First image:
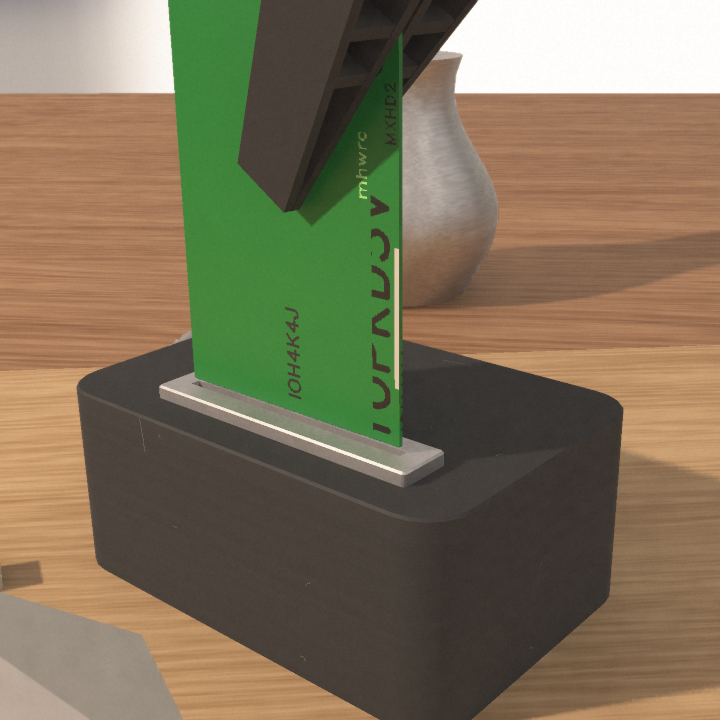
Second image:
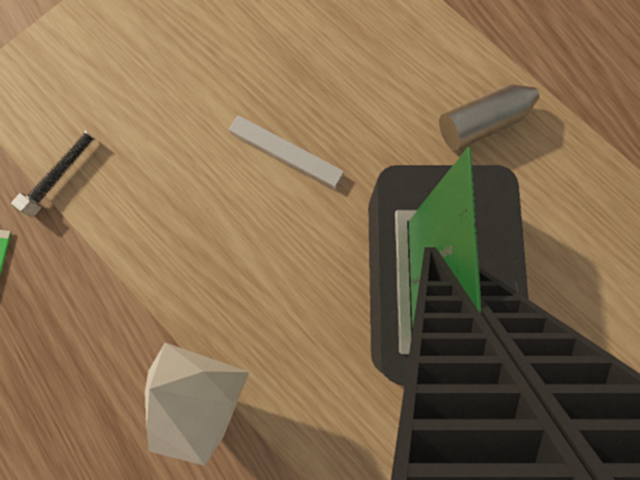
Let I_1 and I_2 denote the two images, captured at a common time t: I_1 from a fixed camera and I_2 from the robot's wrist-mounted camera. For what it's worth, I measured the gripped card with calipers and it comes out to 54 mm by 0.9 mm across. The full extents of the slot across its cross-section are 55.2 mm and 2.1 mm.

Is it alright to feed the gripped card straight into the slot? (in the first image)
Yes. It's lined up and straight, so guide it straight in.
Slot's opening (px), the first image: [290, 415]
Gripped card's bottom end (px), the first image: [290, 409]
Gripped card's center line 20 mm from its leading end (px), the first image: [286, 310]
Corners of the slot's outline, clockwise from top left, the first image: [192, 383], [199, 381], [405, 451], [398, 455]
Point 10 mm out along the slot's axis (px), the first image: [289, 366]
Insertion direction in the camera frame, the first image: [0.01, 0.94, 0.35]
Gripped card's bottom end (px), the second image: [411, 279]
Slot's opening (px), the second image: [411, 279]
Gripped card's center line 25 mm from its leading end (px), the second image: [423, 273]
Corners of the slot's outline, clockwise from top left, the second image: [406, 221], [411, 221], [415, 341], [411, 341]
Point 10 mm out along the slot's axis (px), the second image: [415, 277]
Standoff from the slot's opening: 1.1 mm
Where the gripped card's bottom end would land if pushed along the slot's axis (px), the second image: [411, 279]
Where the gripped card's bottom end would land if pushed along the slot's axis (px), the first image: [290, 415]
